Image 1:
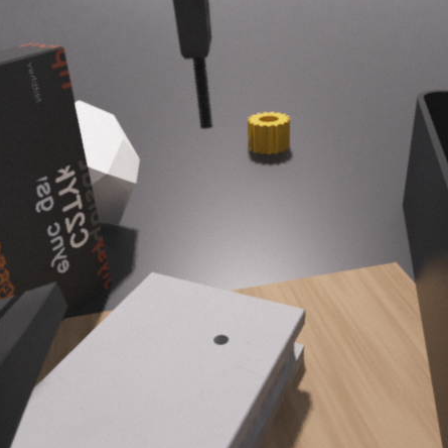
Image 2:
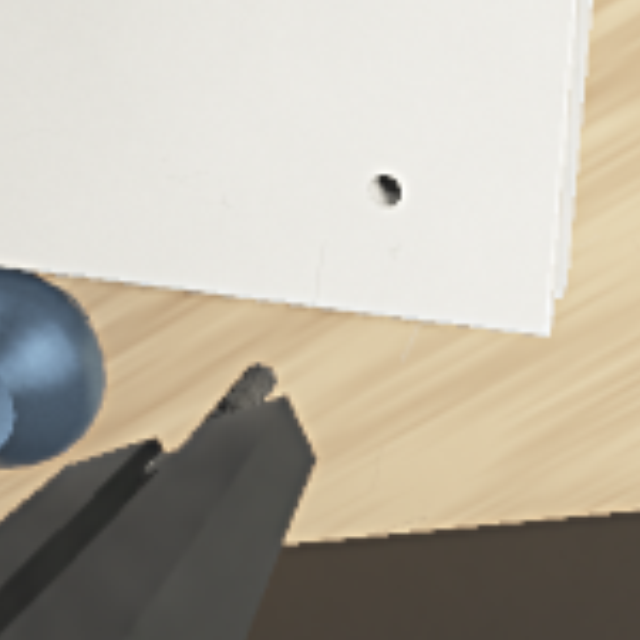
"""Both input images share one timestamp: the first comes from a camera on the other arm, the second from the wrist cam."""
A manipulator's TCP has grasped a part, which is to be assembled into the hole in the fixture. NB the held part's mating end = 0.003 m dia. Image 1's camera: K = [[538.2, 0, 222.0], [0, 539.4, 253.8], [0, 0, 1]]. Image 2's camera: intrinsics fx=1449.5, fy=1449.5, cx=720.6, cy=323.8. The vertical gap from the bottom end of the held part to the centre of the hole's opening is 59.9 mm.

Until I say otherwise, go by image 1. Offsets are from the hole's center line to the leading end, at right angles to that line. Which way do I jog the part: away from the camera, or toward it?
toward

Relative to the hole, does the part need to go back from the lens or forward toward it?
Forward toward the lens, 4 mm.

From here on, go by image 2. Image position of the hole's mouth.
[384, 191]

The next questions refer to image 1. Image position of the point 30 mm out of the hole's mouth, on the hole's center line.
[214, 248]

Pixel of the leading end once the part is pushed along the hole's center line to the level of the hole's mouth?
[221, 329]

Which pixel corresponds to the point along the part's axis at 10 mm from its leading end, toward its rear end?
[201, 82]

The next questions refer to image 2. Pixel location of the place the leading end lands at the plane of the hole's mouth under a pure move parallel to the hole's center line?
[416, 181]

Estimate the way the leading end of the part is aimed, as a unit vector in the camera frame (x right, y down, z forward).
[0.00, -0.33, 0.94]

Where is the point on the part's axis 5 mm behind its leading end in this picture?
[243, 400]

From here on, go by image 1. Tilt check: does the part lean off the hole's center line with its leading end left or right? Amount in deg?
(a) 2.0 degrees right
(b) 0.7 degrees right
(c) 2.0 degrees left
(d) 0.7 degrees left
a

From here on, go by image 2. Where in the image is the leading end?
[260, 378]

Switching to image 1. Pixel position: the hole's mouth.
[221, 339]

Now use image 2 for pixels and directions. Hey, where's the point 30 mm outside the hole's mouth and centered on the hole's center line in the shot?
[315, 273]

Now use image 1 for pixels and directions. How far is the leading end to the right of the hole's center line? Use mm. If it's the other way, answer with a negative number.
0

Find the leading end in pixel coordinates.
[206, 127]

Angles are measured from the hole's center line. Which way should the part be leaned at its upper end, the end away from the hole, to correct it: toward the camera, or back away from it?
Toward the camera

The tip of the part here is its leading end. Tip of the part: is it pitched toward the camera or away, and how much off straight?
Toward, 3.0°

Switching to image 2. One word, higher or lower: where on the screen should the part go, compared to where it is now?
lower

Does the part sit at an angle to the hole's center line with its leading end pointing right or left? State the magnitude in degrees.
Left, 2.0 degrees
